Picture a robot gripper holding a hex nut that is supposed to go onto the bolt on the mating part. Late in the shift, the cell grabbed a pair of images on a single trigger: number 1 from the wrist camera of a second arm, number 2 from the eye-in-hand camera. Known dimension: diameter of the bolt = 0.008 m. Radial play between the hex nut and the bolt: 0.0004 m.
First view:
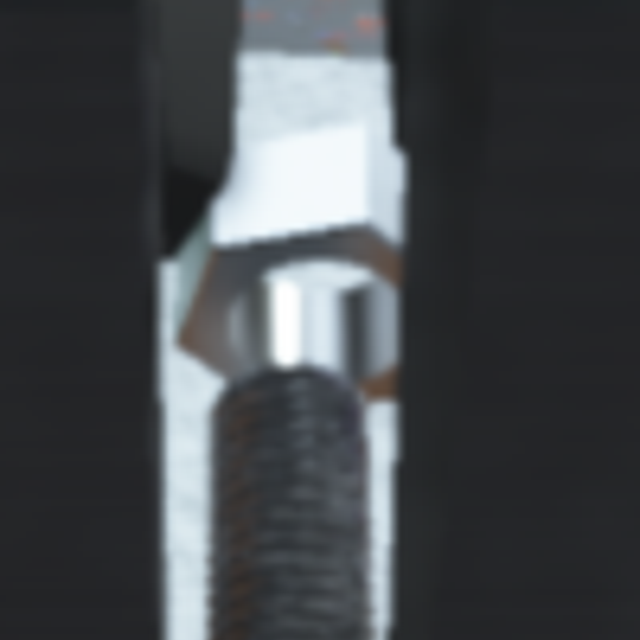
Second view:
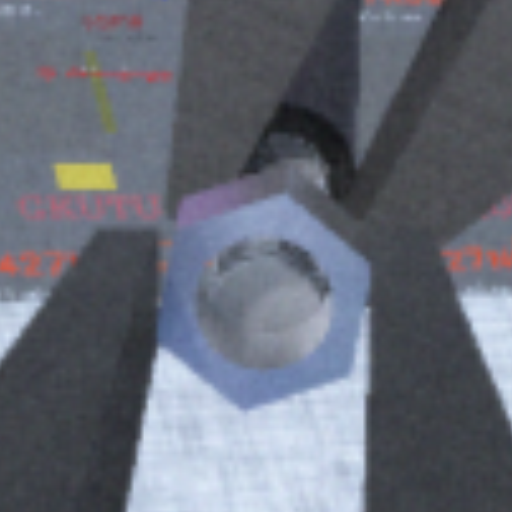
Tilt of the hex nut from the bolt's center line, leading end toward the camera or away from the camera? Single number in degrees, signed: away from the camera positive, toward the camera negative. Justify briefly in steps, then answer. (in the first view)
Leading end at (319, 327)
10 mm back along its center line: (318, 185)
If it were straight, that would be at (317, 185)
The difference has a component of 0.1 px away from the camera
At about 14.16 px/mm, that's 0.1 / 14.16 = 0.0 mm
Its rear end leans asin(0.0 / 10) = 0° that way
=> 0

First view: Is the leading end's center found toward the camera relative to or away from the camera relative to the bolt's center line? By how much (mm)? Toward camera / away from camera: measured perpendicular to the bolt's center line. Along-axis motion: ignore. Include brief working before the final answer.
The first view: leading end at (319, 327), bolt at (288, 410)
The second view: leading end at (268, 268), bolt at (264, 314)
Let g be the gap along the axis, d the offset away from the first view's camera, and s the offset to the right in the first view
s ≈ 1.6 mm
In the first view it looks 4.1 mm out along the axis: 0.74 g - 0.67 d = 4.1
In the second view it looks -3.0 mm out along the axis: 0.34 g + 0.87 d - 0.35 s = -3.0
Solving: g = 2.2 mm, d = -3.7 mm
=> 3.7 mm toward

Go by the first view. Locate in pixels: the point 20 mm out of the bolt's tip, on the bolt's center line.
(286, 134)

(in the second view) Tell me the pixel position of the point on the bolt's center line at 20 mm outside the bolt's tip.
(251, 430)

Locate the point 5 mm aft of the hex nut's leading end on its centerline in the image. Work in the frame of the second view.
(264, 293)

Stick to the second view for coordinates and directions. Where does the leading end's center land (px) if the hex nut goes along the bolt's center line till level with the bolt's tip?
(269, 257)

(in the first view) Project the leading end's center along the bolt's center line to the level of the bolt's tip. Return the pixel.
(320, 359)
